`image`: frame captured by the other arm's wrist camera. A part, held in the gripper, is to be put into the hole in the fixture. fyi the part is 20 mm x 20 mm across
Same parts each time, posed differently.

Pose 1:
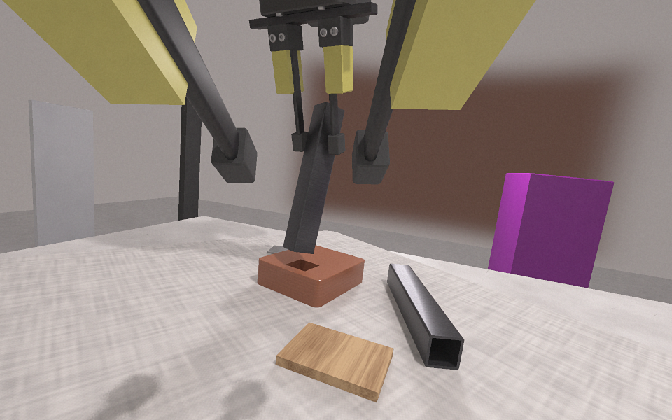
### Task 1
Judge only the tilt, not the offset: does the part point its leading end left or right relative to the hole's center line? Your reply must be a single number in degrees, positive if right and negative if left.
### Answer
-7.1
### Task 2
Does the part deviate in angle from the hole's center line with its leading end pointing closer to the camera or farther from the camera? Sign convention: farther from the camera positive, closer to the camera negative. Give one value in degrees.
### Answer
-9.7
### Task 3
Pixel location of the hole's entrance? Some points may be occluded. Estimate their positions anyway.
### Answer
[302, 265]
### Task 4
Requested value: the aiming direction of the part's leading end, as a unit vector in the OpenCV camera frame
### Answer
[-0.21, 0.98, -0.03]

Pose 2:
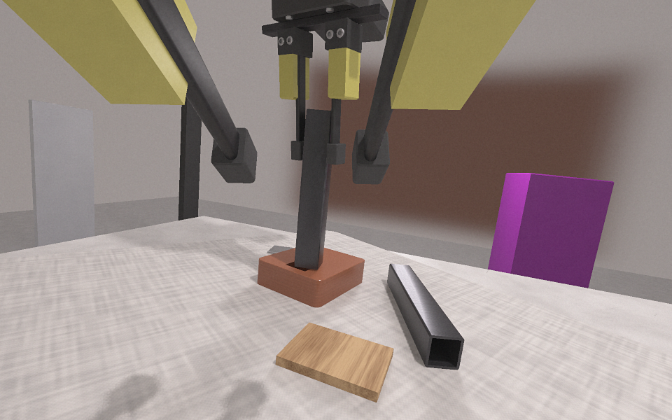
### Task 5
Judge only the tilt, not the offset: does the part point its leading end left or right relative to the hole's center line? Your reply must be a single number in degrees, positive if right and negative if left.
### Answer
0.6
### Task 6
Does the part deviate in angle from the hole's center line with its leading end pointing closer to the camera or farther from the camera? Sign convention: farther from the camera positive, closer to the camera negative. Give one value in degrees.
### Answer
0.8
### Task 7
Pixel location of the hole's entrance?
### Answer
[302, 265]
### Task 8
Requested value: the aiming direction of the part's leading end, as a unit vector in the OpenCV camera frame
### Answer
[-0.10, 0.98, 0.17]

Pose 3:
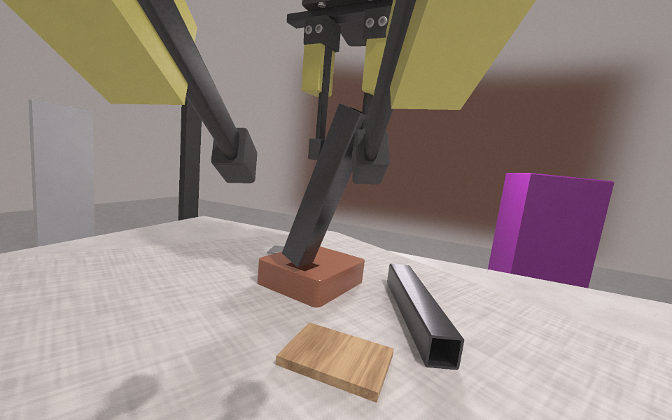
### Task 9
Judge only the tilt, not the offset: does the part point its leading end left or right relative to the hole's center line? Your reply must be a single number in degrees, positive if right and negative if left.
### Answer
-14.7
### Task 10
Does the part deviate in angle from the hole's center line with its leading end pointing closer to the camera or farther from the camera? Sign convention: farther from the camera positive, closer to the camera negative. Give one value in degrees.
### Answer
14.1
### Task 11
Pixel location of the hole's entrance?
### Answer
[302, 265]
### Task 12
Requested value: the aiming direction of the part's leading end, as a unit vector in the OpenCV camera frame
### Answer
[-0.37, 0.86, 0.35]

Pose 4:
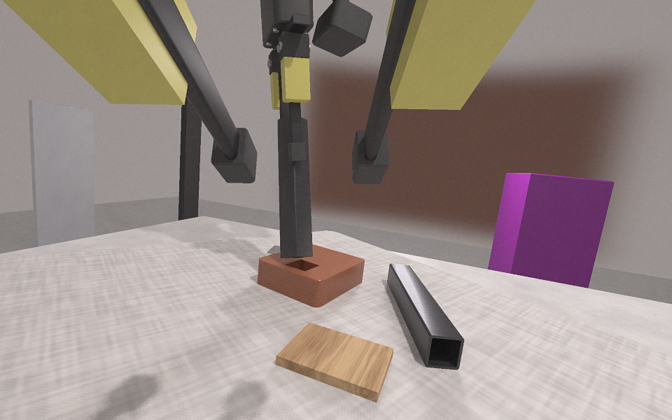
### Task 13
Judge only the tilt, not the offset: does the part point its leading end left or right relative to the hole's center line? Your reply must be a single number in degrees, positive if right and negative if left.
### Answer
7.2
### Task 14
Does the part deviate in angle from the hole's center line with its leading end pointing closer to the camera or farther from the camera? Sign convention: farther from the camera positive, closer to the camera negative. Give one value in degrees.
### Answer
-20.2
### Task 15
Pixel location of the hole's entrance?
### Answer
[302, 265]
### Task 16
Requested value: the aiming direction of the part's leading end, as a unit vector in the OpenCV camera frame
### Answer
[0.05, 0.98, -0.18]

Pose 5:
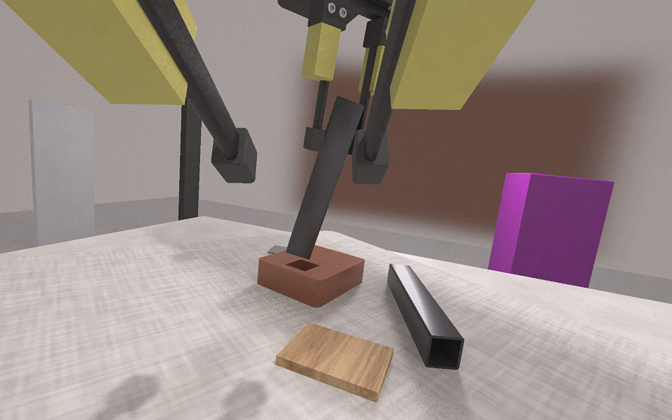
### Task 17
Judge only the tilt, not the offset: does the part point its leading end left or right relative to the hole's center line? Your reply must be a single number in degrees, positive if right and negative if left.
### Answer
-12.4
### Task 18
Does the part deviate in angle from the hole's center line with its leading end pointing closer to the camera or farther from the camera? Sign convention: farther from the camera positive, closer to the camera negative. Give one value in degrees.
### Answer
10.0
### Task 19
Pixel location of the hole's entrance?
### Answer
[302, 265]
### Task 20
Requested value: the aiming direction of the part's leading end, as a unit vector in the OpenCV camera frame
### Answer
[-0.33, 0.90, 0.29]

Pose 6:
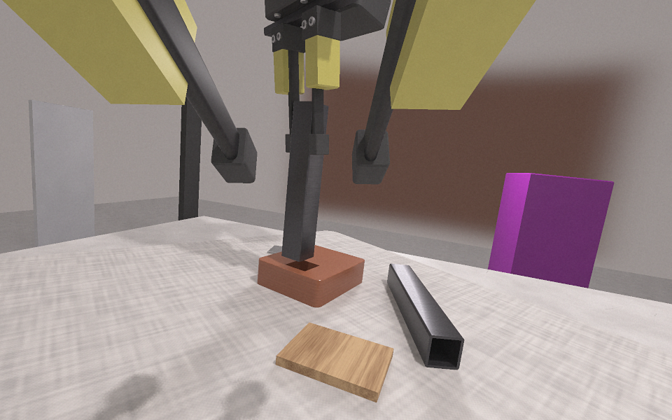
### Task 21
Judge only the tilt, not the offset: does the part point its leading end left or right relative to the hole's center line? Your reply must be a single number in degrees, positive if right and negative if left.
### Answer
0.1
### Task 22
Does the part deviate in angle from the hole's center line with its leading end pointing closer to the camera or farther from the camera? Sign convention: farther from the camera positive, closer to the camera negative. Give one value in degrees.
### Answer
1.1
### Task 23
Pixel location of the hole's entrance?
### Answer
[302, 265]
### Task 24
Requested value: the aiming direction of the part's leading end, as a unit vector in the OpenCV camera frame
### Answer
[-0.11, 0.98, 0.17]

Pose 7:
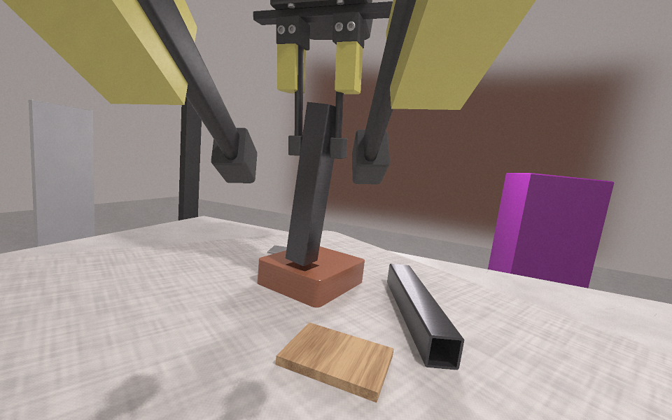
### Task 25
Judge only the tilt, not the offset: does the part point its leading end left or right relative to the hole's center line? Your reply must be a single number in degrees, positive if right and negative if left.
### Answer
-3.1
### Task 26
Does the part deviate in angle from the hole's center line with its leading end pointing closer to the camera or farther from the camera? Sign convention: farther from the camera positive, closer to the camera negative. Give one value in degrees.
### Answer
4.0
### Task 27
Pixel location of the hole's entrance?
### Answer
[302, 265]
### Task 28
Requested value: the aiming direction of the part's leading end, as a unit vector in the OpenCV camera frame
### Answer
[-0.17, 0.96, 0.22]

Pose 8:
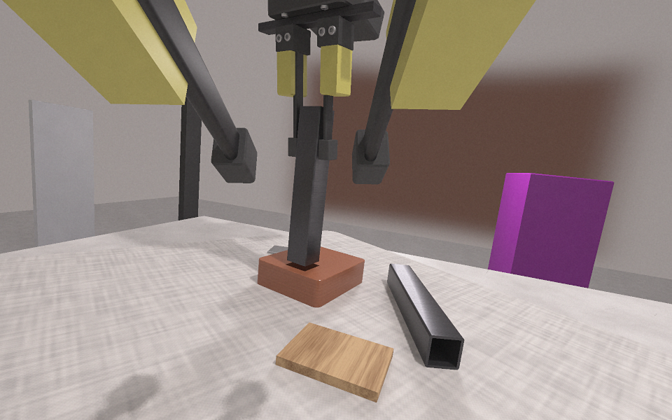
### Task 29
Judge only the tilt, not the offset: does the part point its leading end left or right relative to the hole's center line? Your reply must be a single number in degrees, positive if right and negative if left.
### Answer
0.0
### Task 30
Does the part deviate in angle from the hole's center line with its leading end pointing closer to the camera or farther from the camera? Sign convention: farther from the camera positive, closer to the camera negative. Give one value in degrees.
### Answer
0.0
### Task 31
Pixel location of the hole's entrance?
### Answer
[302, 265]
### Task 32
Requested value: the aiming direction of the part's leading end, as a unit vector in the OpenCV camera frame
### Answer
[-0.11, 0.98, 0.15]
